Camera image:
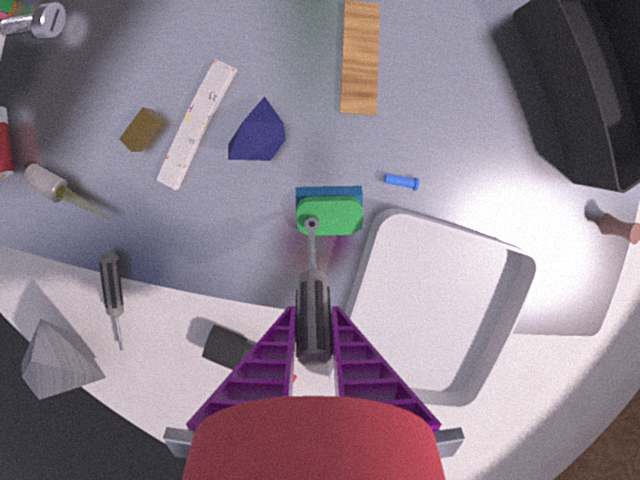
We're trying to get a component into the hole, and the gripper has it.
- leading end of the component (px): (311, 229)
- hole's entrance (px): (311, 224)
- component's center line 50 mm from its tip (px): (313, 298)
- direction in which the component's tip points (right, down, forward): [-0.03, -0.74, 0.67]
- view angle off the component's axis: 46°
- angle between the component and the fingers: 21°
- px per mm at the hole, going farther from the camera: 1.4
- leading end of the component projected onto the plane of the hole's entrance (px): (311, 224)
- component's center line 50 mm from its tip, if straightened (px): (310, 273)

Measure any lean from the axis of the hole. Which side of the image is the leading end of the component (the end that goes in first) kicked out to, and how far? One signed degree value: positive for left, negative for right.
2°

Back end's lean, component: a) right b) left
a

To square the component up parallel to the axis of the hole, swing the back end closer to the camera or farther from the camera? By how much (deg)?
closer, 21°

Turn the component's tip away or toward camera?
away

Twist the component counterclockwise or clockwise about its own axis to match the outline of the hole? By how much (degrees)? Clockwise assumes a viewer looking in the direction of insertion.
Can't tell exactly from this view: probably between 27° clockwise and 15° counterclockwise. I'd look again from closer, or from another side.
